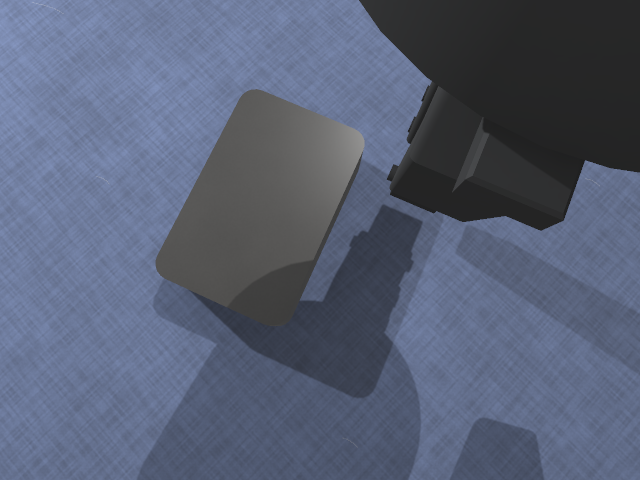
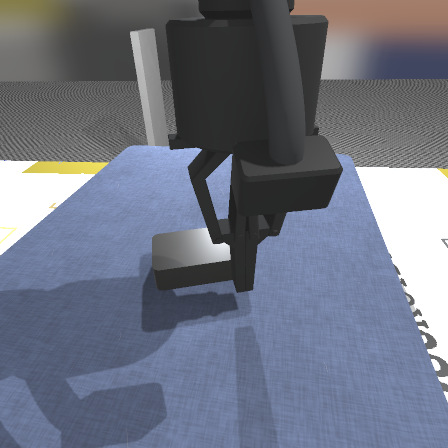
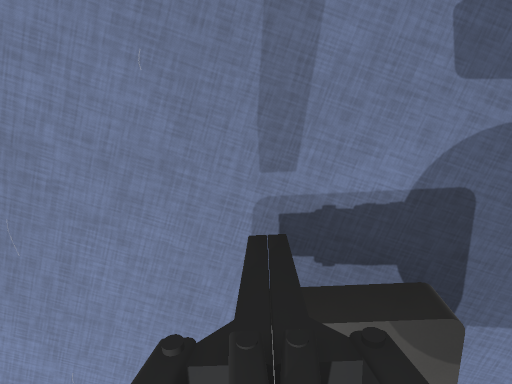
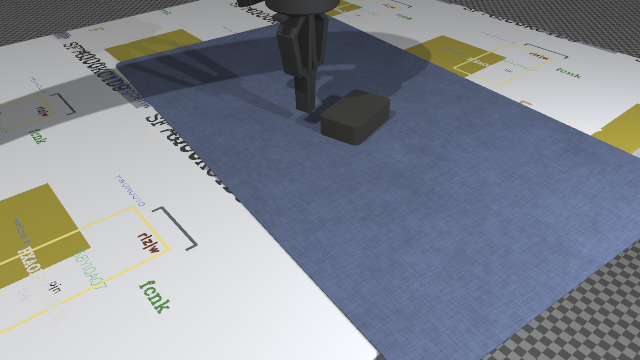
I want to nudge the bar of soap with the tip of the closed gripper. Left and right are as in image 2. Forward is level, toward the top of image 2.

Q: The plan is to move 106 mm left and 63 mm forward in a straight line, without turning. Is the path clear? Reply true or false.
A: false
